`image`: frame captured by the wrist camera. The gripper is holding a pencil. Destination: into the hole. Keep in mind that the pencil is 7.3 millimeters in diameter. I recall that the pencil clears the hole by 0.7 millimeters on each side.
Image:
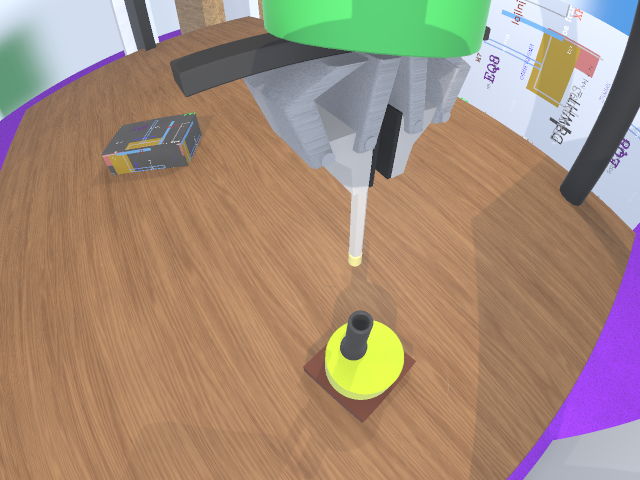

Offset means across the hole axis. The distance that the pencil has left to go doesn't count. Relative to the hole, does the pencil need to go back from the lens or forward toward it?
Forward toward the lens, 34 mm.
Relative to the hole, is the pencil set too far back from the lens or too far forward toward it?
Too far back from the lens, 34 mm.
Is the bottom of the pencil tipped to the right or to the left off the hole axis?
Right
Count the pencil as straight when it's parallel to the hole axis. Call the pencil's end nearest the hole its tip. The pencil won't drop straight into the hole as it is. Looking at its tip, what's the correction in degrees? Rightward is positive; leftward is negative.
-2.2°
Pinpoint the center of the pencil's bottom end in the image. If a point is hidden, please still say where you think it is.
(354, 261)
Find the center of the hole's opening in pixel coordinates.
(360, 321)
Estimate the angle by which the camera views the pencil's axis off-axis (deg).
33.6 deg
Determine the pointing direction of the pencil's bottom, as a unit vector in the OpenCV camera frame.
[0.05, 0.60, 0.80]
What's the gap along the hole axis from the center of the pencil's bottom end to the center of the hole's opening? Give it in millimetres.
0 mm
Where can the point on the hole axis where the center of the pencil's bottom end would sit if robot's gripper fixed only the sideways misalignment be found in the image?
(361, 321)
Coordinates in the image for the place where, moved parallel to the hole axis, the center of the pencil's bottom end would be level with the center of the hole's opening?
(354, 262)
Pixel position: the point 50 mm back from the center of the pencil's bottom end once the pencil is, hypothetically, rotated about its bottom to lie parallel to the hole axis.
(363, 197)
